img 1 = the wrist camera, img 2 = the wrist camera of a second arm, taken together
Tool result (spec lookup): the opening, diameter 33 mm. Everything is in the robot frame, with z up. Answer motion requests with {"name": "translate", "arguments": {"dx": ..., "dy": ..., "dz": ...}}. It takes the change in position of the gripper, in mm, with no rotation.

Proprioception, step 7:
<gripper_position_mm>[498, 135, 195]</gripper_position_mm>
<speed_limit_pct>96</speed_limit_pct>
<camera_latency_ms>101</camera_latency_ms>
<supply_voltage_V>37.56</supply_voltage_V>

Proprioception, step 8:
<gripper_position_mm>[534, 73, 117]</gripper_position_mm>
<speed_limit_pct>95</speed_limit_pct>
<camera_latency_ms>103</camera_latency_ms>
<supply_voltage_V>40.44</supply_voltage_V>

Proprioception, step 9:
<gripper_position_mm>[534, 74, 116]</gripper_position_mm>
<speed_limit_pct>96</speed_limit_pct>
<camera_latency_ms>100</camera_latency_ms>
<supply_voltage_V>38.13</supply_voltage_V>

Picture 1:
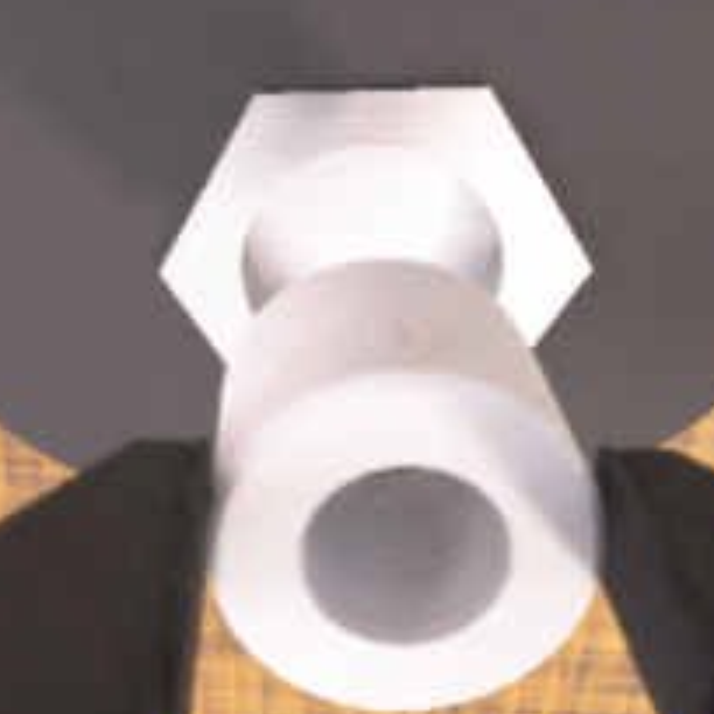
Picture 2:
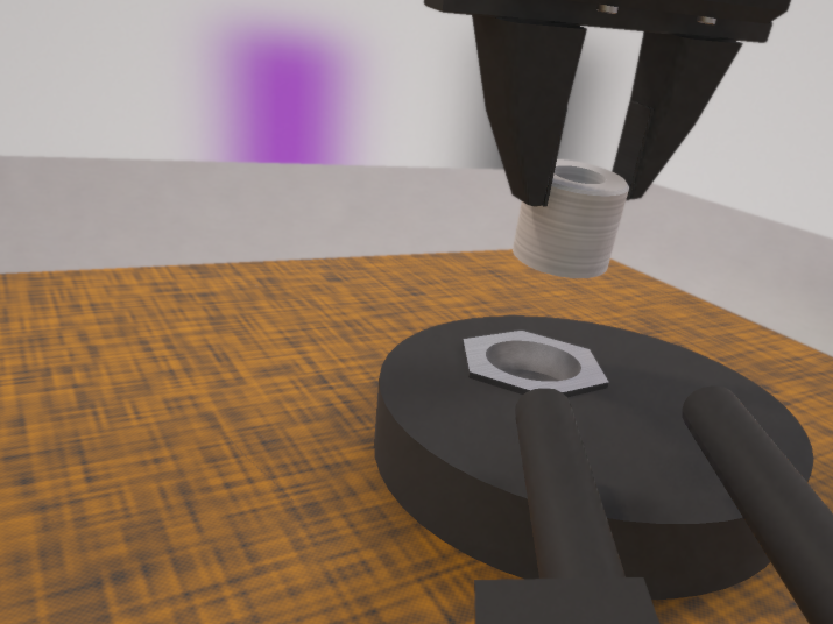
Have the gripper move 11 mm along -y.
{"name": "translate", "arguments": {"dx": 0, "dy": -11, "dz": 0}}
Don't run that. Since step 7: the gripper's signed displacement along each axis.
[36, -61, -79]
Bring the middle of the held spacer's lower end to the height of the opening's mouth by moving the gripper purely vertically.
{"name": "translate", "arguments": {"dx": 0, "dy": 0, "dz": -38}}
